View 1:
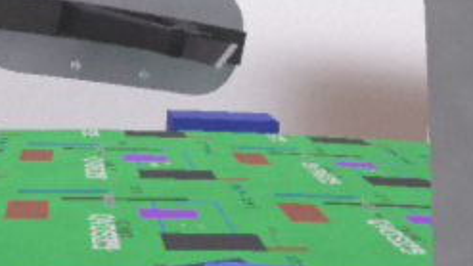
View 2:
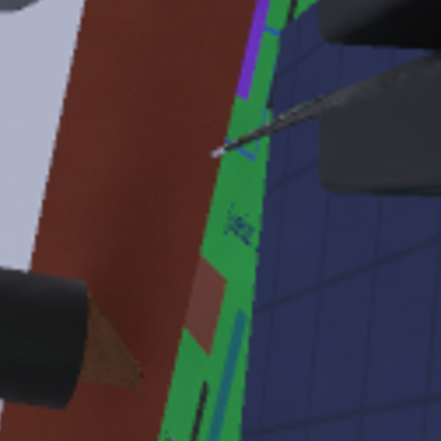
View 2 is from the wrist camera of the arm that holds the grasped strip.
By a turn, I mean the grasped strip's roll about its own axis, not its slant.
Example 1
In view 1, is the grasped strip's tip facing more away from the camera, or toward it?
Toward
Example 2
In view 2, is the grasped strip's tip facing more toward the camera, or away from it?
Away
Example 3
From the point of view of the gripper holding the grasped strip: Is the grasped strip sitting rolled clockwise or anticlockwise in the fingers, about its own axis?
Anticlockwise
